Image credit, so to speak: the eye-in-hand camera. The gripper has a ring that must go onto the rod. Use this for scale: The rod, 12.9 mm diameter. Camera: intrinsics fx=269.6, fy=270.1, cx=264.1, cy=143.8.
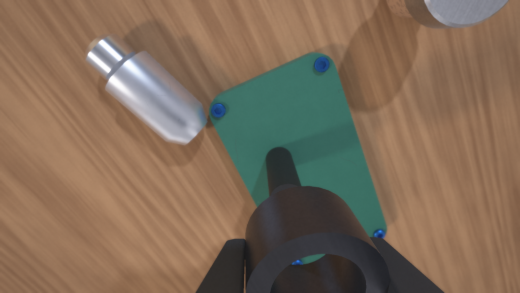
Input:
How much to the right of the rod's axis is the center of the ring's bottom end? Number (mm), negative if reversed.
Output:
1.6

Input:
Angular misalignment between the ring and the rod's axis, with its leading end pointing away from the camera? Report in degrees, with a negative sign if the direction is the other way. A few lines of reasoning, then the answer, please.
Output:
Leading end at (300, 235)
10 mm back along its center line: (308, 261)
If it were straight, that would be at (307, 263)
The difference has a component of 0.9 px nearer to the camera
At about 3.14 px/mm, that's 0.9 / 3.14 = 0.3 mm
Its back end leans asin(0.3 / 10) = 2° that way, so its leading end points further from the camera
Answer: 2

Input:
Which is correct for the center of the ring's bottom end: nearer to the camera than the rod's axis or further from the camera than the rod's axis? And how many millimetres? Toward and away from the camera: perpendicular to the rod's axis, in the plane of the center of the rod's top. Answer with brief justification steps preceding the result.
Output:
Leading end at (300, 235), rod at (287, 199)
Gap along the axis ≈ 23.7 mm
Pushed straight on, it lands at (289, 190)
Its miss has a component of 8.5 px nearer to the camera
Scale that way ≈ 2.37 px/mm
Offset = 8.5 / 2.37 = 3.6 mm
Answer: 3.6 mm nearer
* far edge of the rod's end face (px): (290, 213)
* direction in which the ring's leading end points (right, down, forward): [-0.07, -0.33, 0.94]
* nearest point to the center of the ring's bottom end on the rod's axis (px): (297, 246)
